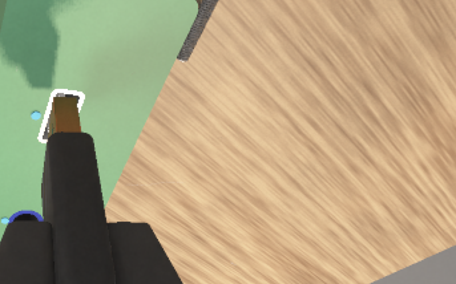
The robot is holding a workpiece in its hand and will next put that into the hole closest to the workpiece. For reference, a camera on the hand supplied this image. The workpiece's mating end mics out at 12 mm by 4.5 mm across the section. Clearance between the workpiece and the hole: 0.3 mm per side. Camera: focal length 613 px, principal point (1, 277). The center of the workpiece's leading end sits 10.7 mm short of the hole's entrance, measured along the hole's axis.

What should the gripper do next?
Roll the workpiece 9° clockwise, as seen from its back end. Move the workpiece 7.8 mm further from the camera. Then slide it straight in.
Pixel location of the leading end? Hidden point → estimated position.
(61, 122)
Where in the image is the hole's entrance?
(60, 118)
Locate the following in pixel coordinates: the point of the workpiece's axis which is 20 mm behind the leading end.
(69, 196)
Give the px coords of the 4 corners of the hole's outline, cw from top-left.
(56, 92), (80, 95), (64, 142), (41, 139)
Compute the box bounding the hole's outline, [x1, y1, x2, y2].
[41, 92, 80, 142]
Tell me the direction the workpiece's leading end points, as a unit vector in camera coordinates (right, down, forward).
[-0.01, -0.79, 0.61]
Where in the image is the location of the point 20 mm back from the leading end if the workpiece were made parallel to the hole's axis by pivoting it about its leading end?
(70, 198)
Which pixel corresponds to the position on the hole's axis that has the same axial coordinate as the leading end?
(64, 152)
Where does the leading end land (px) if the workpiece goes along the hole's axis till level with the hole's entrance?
(56, 88)
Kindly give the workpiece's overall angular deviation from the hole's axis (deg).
2
